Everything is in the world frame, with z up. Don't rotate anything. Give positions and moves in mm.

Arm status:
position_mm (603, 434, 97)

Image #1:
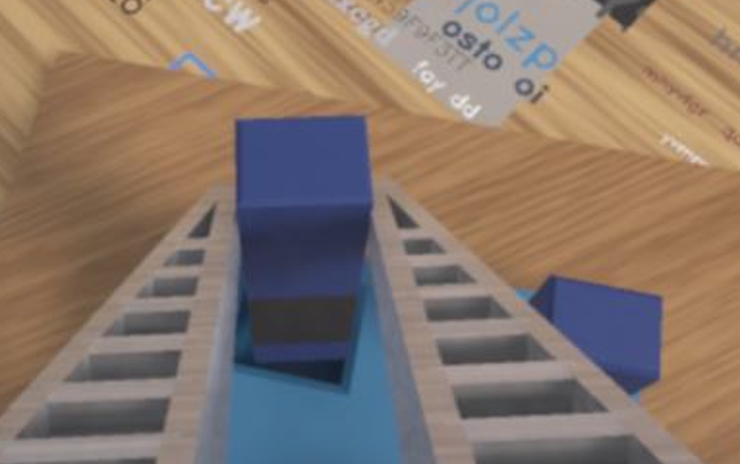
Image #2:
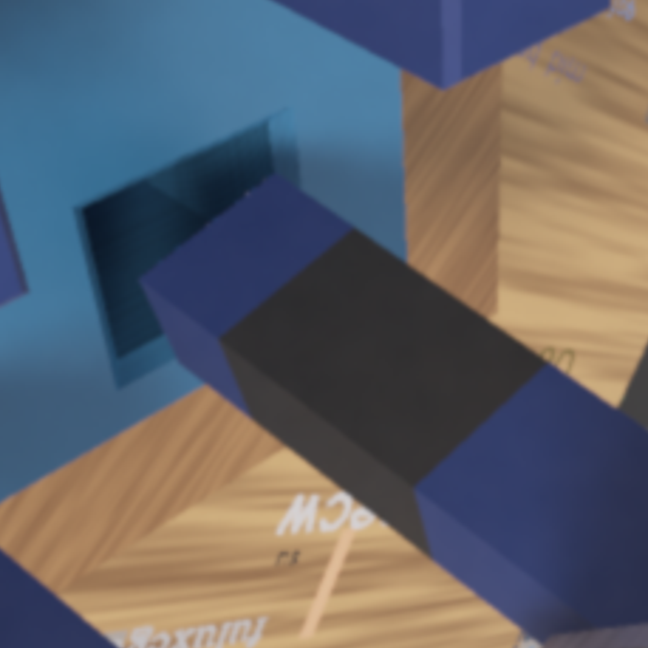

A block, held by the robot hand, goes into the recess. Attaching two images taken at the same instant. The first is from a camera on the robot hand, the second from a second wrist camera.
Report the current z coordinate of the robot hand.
97 mm
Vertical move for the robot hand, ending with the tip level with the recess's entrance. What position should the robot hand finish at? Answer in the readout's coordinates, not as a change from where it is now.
(603, 434, 92)
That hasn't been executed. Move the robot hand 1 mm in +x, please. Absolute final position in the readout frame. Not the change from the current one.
(604, 434, 97)
